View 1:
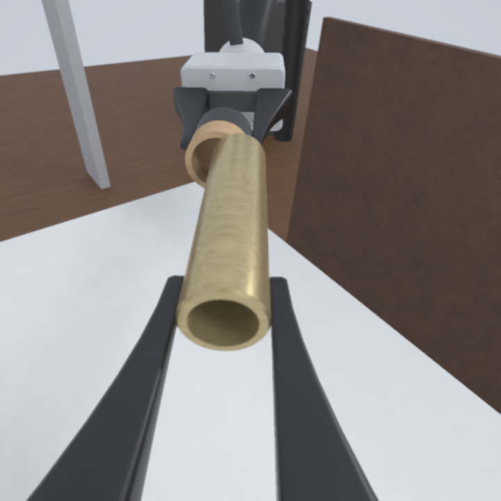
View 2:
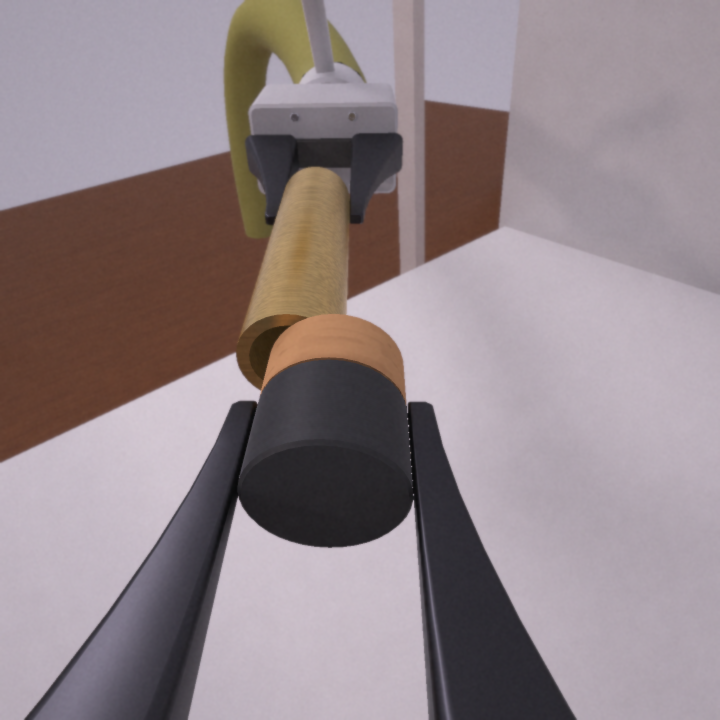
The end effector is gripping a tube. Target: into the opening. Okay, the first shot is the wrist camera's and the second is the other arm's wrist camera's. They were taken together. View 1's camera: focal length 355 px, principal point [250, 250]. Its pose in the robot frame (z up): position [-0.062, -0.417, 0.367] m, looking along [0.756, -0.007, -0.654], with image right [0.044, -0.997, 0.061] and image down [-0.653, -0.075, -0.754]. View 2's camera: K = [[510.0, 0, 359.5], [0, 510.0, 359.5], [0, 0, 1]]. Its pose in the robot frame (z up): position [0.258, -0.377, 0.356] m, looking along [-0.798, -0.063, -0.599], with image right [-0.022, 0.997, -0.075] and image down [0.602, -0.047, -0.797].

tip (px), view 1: [238, 159]
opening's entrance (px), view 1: [217, 163]
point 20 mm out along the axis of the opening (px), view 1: [213, 178]
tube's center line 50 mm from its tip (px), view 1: [234, 202]
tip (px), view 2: [291, 359]
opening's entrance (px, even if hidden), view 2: [336, 369]
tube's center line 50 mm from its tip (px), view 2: [304, 276]
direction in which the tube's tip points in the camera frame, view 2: [0.01, 0.62, -0.78]
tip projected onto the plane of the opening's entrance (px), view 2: [290, 361]
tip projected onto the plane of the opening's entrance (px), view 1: [239, 158]

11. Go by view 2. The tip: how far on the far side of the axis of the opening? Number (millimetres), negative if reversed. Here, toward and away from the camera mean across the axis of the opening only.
-1.0

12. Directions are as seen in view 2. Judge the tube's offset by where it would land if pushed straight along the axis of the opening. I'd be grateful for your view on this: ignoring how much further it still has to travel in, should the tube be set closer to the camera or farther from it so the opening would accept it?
farther

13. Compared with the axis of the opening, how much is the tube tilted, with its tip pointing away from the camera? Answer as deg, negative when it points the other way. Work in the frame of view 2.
-0.9

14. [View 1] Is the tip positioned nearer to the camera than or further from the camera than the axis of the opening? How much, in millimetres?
nearer, 6.4 mm
